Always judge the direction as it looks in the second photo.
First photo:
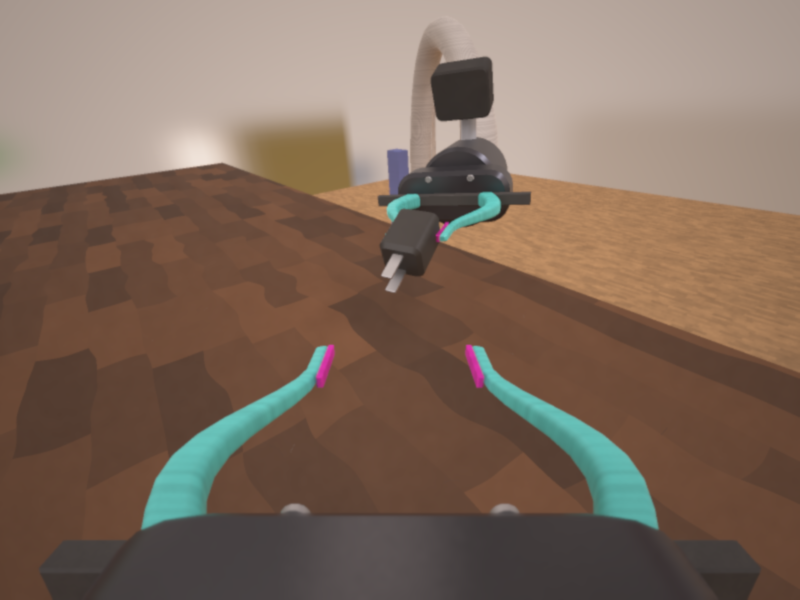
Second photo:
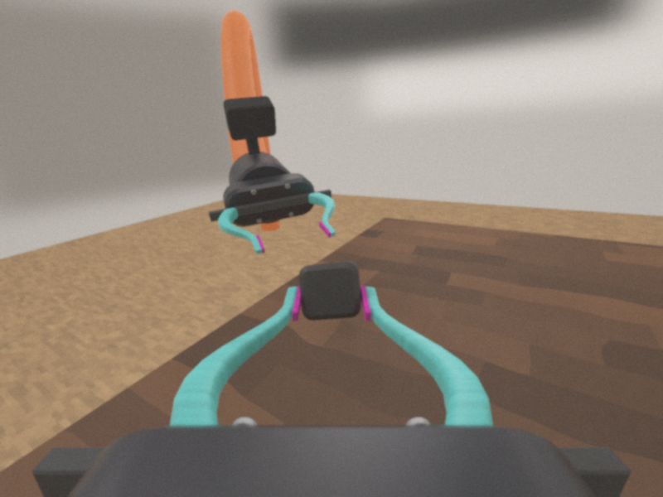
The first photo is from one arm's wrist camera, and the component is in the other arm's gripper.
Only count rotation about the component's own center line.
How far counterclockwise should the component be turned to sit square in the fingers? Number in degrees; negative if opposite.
-5
